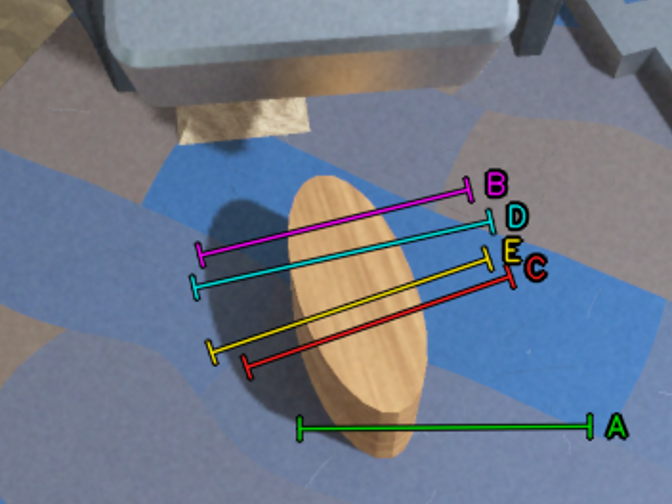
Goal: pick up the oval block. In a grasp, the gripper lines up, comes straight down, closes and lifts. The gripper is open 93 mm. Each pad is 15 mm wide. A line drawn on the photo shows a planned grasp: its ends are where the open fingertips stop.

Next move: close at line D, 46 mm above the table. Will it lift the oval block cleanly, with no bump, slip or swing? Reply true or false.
false
